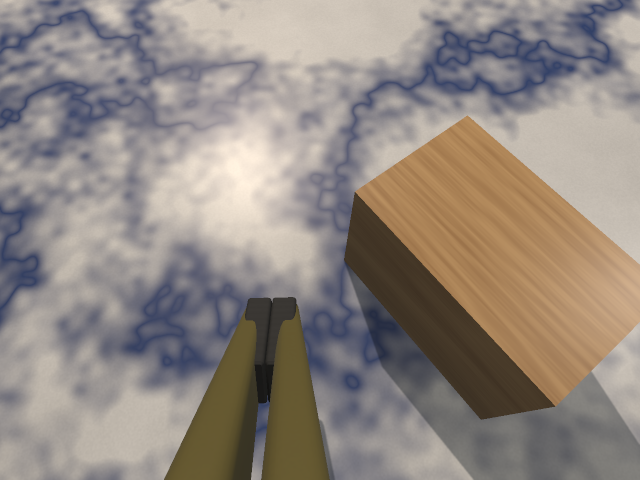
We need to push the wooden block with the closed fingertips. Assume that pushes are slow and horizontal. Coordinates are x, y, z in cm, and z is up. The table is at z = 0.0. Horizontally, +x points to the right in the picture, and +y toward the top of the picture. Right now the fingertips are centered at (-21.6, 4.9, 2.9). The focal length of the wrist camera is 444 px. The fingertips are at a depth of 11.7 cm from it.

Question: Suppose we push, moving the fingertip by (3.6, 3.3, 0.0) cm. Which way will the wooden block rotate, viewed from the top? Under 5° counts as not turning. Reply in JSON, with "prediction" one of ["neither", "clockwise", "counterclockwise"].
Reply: {"prediction": "clockwise"}

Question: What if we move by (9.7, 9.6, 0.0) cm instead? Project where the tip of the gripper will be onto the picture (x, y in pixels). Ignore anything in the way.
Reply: (556, 53)

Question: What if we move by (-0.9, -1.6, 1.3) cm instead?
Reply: (224, 368)

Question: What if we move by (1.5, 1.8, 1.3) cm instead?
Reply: (333, 232)

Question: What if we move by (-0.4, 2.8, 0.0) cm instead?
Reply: (264, 221)
